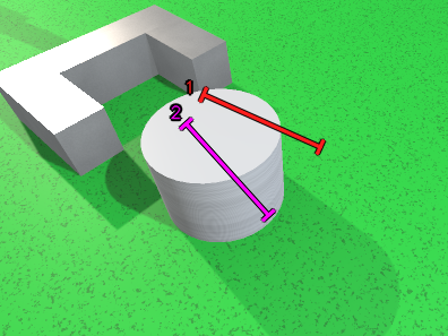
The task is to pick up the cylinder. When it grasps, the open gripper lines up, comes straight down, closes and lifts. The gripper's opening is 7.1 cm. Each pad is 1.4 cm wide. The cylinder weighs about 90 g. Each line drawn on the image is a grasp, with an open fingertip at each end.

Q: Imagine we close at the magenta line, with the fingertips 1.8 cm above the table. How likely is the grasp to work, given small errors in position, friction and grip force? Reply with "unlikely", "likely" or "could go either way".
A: likely
